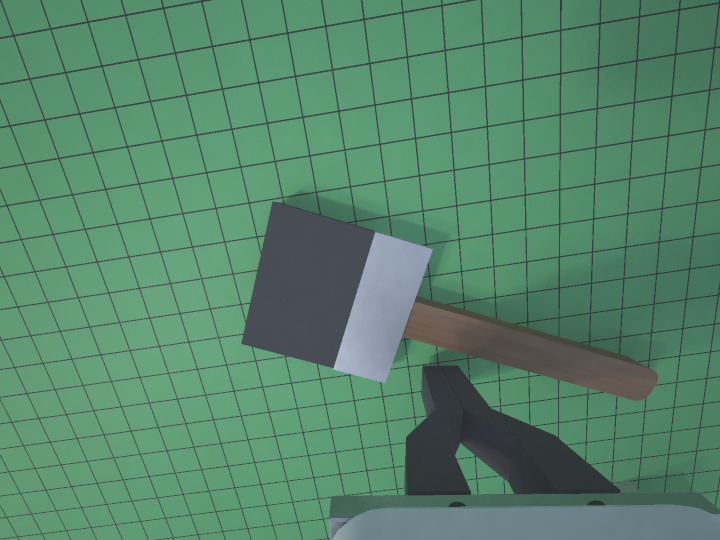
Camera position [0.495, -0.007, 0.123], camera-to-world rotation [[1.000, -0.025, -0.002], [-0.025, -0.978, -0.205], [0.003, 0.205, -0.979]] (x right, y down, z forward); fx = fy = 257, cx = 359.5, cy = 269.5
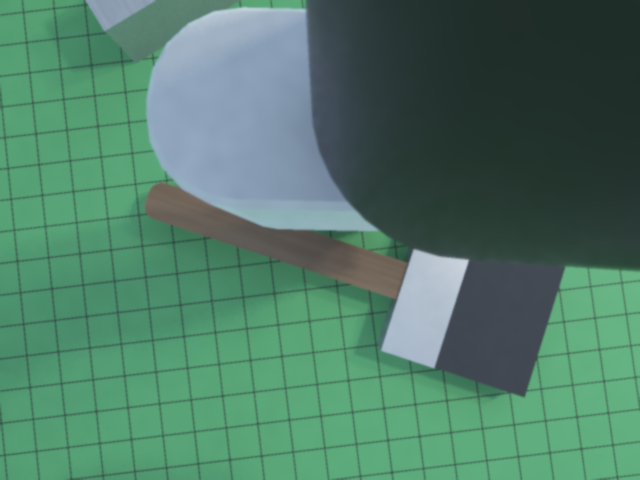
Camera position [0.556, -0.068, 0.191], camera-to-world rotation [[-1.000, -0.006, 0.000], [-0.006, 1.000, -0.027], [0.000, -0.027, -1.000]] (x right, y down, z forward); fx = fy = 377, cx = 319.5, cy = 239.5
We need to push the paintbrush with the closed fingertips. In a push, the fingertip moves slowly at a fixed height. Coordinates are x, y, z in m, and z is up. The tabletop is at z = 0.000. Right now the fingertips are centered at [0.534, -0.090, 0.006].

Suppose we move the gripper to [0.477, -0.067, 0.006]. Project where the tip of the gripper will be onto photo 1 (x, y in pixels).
[324, 341]

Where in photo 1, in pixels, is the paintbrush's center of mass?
[404, 314]

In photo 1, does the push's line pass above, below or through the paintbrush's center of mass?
Below it

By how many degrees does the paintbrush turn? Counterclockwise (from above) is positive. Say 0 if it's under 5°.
-19
